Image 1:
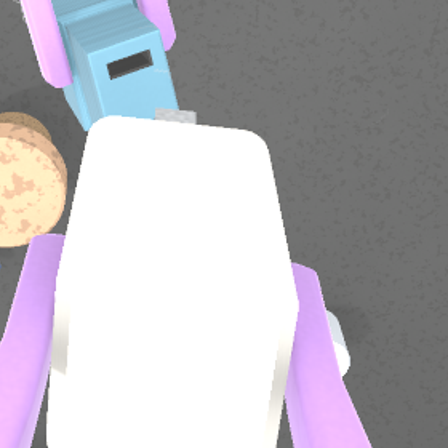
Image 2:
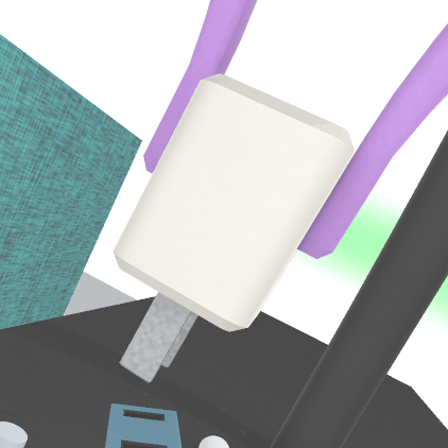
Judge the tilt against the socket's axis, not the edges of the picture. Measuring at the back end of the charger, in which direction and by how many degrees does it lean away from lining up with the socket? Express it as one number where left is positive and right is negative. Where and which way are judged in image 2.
-21°
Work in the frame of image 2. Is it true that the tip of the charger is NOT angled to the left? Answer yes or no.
no
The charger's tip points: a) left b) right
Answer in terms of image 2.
a
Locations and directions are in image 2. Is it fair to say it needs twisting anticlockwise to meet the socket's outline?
Yes
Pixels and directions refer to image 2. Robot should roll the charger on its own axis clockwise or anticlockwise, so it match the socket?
anticlockwise
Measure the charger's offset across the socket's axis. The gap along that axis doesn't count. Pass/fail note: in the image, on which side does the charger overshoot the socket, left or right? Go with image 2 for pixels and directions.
Left
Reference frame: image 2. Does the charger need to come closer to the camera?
Yes.
